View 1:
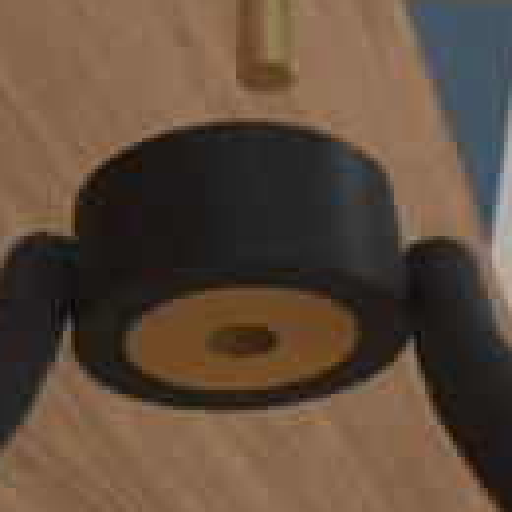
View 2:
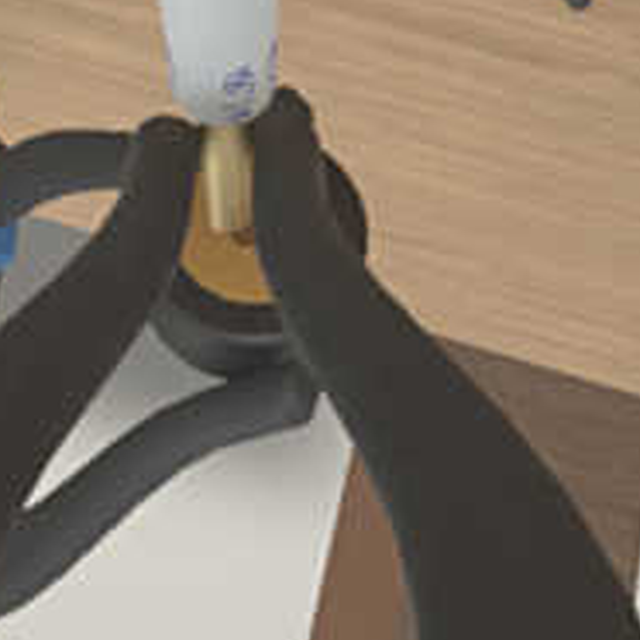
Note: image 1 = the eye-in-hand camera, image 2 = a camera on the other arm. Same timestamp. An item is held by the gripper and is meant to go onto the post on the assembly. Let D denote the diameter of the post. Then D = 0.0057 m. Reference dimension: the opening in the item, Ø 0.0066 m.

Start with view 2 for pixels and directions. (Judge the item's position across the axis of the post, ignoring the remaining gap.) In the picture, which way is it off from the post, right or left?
right
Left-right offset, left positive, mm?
-2.9 mm
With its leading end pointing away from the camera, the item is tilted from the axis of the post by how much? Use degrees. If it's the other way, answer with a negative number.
4
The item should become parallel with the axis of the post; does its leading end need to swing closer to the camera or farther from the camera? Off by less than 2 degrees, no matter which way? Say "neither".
Closer
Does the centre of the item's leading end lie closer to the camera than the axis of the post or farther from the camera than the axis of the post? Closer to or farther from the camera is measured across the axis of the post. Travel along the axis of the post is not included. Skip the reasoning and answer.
Farther
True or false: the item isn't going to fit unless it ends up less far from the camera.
True
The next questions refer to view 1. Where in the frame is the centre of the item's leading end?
(233, 204)
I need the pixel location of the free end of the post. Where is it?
(265, 76)
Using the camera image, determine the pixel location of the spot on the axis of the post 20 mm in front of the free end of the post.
(264, 266)
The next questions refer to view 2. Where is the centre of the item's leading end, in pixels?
(252, 225)
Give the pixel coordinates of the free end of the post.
(228, 209)
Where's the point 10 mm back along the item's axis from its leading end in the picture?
(249, 259)
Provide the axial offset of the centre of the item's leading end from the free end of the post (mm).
12.4 mm
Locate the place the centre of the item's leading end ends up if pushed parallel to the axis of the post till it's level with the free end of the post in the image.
(252, 185)
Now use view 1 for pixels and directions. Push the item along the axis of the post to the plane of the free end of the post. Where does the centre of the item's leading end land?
(235, 91)
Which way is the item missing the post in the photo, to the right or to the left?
It's missing it to the left.
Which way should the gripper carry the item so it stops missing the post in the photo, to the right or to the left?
It should carry it to the right.
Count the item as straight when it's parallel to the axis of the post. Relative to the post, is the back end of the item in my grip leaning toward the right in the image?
Yes
